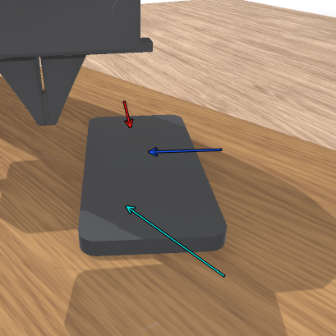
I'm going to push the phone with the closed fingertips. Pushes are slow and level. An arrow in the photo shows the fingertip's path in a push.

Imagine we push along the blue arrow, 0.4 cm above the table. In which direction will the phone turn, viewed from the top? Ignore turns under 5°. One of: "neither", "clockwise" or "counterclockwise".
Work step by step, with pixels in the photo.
The push goes from [221, 149] to [149, 152].
In the photo, it goes mostly left.
The center of mass is at [142, 167].
The push's line passes above the center of mass.
Pushing left, above the center of mass, turns it counterclockwise.
Answer: counterclockwise
